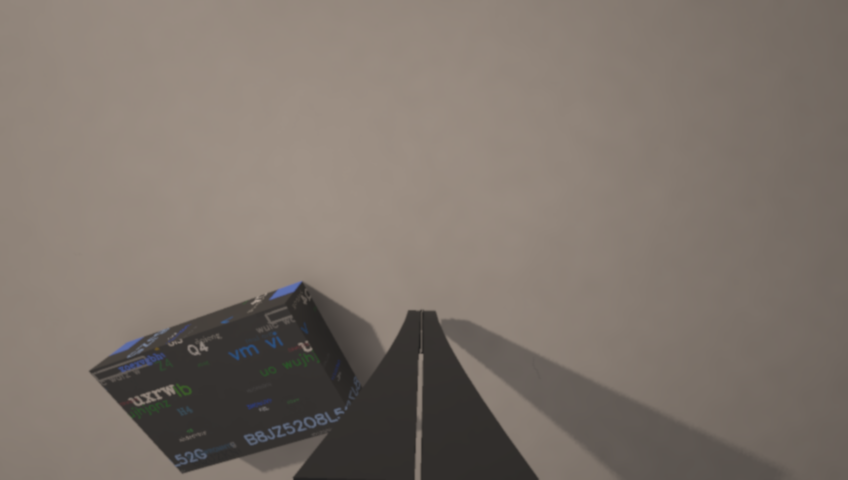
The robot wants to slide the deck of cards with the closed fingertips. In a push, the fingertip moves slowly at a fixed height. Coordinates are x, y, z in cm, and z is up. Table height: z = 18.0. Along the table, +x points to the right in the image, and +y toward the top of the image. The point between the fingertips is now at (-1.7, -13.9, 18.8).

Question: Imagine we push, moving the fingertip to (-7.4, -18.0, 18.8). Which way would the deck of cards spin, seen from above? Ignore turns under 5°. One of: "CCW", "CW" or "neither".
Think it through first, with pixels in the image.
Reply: The push goes from (421, 315) to (290, 396).
In the image, it goes mostly left.
The center of mass is at (238, 382).
The push's line passes below the center of mass.
Pushing left, below the center of mass, turns it clockwise.
Answer: CW
